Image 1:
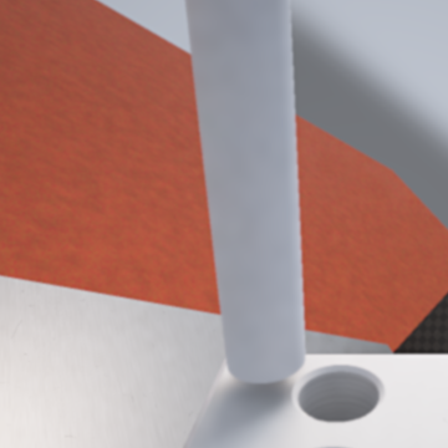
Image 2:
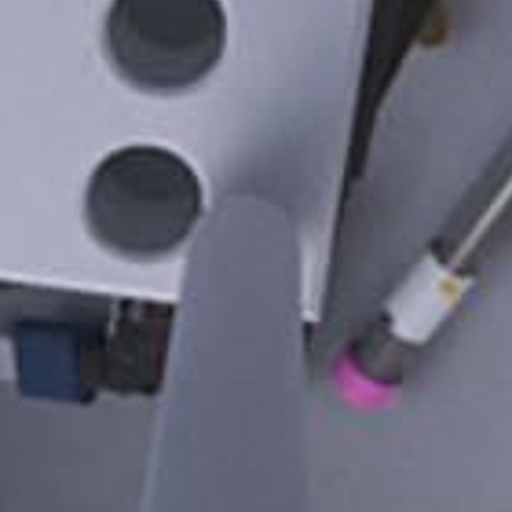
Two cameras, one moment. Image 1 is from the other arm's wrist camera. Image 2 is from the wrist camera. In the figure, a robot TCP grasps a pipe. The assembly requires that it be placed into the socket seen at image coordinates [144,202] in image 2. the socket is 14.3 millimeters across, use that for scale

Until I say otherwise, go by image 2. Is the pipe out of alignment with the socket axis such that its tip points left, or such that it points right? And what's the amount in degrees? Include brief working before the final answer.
Tip at (243, 249)
50 mm back along its center line: (229, 456)
If it were straight, that would be at (238, 456)
The difference has a component of 8.3 px left
At about 11.43 px/mm, that's 8.3 / 11.43 = 0.7 mm
Its rear end leans asin(0.7 / 50) = 1° that way, so its tip points right
Answer: 1° right

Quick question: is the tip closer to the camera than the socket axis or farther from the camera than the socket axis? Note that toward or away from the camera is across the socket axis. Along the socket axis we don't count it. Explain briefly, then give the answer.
Image 2: tip at (243, 249), socket at (144, 202)
Image 1: tip at (266, 360), socket at (338, 391)
Let g be the gap along the axis, d the offset away from image 2's camera, and s the offset to the right in image 2
s ≈ 12.6 mm
In image 2 it looks 2.9 mm out along the axis: 0.34 g + 0.94 d - 0.1 s = 2.9
In image 1 it looks 5.9 mm out along the axis: 0.8 g + 0.6 d + 0.04 s = 5.9
Solving: g = 4.7 mm, d = 2.7 mm
Answer: Farther

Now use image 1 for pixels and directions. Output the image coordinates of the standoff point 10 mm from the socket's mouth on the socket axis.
(337, 341)

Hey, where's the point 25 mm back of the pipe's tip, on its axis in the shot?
(256, 224)

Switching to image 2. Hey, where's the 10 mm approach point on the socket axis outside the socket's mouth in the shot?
(137, 231)

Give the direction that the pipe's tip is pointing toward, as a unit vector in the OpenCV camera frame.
[0.02, -0.30, 0.95]

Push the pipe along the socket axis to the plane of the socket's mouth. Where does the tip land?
(244, 235)

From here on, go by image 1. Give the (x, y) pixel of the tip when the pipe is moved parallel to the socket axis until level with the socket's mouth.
(268, 382)
